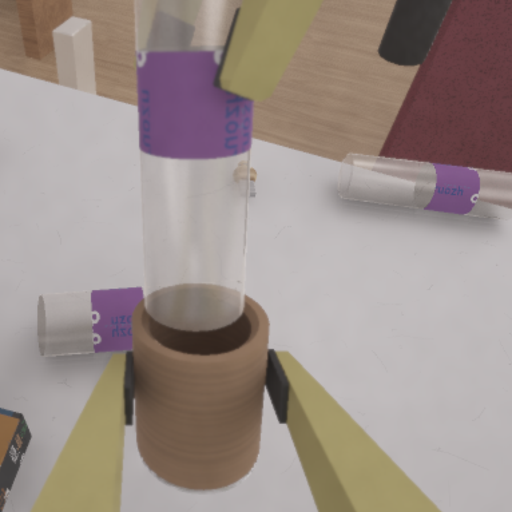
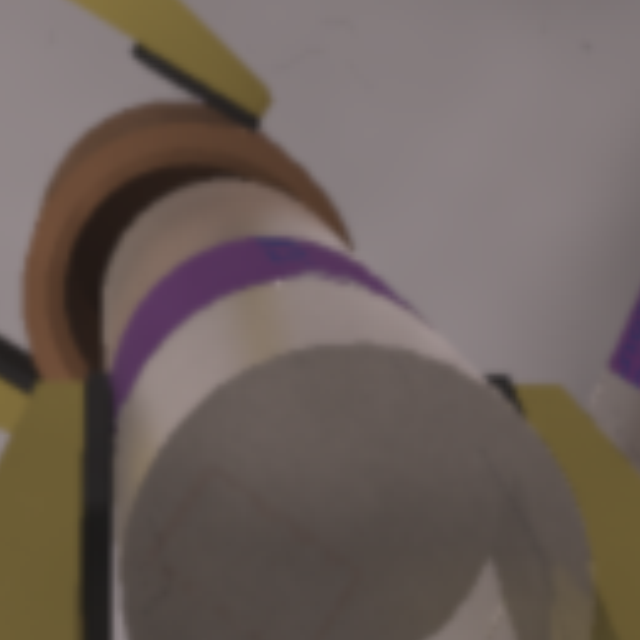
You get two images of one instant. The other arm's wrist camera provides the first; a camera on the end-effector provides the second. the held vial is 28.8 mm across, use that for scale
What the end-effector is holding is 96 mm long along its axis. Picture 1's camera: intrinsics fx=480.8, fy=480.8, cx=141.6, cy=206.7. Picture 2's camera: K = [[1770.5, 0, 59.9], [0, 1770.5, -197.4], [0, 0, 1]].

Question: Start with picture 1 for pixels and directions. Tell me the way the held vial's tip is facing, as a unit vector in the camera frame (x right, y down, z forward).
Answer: [0.03, 0.94, 0.35]
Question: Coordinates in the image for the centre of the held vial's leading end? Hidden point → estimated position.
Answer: (193, 305)
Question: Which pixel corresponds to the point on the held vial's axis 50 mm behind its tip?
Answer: (194, 138)
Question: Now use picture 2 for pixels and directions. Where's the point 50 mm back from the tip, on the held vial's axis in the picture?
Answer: (274, 408)
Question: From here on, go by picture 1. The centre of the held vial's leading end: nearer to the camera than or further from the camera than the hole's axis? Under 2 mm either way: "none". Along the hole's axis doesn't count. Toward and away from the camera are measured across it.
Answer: Further
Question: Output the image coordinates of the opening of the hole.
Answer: (199, 317)
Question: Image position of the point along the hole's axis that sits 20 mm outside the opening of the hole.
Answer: (200, 255)
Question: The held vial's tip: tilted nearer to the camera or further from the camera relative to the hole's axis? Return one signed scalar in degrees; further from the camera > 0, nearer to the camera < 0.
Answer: -1
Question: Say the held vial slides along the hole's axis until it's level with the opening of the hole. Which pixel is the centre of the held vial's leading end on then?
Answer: (193, 309)
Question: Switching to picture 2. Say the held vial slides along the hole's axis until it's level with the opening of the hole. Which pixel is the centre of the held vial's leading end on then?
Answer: (226, 304)
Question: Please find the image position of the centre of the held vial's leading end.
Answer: (227, 306)
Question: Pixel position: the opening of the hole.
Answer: (190, 294)
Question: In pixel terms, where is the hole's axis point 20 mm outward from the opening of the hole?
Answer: (200, 327)
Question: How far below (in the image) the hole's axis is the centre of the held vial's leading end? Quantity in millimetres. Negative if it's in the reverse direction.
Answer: 1.0
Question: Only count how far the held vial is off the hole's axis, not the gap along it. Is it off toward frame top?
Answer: No
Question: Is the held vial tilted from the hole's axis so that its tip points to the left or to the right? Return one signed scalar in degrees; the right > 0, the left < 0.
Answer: -1
